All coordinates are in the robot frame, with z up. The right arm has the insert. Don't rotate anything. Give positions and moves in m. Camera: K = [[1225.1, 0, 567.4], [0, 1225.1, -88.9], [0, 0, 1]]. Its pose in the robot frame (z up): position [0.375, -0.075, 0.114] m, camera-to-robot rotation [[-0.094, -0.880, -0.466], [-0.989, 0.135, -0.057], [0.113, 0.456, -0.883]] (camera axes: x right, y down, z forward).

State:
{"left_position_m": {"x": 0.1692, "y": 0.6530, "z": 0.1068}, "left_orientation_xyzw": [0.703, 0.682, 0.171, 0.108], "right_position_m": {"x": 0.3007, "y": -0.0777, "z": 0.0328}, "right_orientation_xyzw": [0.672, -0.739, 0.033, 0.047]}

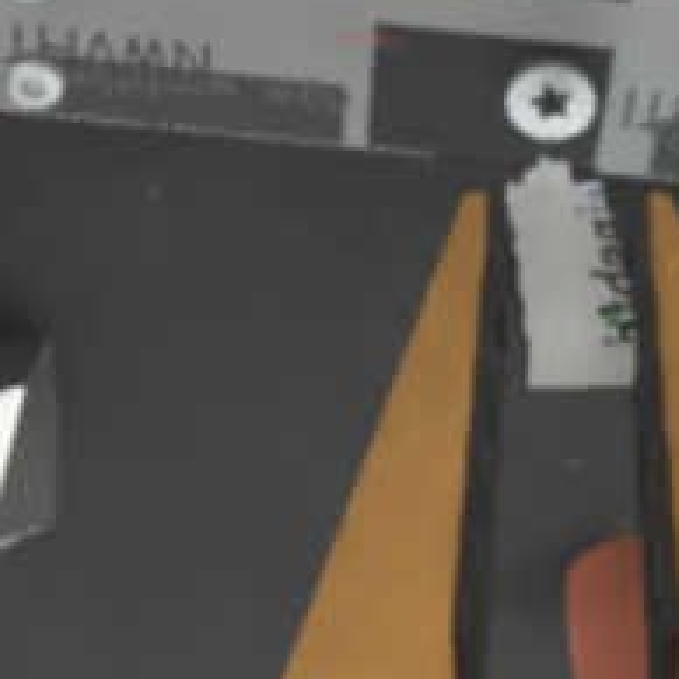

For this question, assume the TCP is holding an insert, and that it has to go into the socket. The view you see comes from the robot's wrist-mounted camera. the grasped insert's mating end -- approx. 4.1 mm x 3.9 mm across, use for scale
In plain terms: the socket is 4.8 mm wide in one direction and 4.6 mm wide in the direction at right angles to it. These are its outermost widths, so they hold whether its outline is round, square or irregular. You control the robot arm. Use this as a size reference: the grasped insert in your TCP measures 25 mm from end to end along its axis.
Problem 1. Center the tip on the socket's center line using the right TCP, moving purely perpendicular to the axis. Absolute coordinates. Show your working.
Now at {"x": 0.3007, "y": -0.0777, "z": 0.0328}
Move by {"x": 0.0026, "y": -0.0005, "z": 0.0000}
x: 0.3007 + 0.0026 = 0.3033
y: -0.0777 - 0.0005 = -0.0782
z: 0.0328 + 0.0000 = 0.0328
Final answer: {"x": 0.3033, "y": -0.0782, "z": 0.0328}
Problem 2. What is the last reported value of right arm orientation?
[0.672, -0.739, 0.033, 0.047]
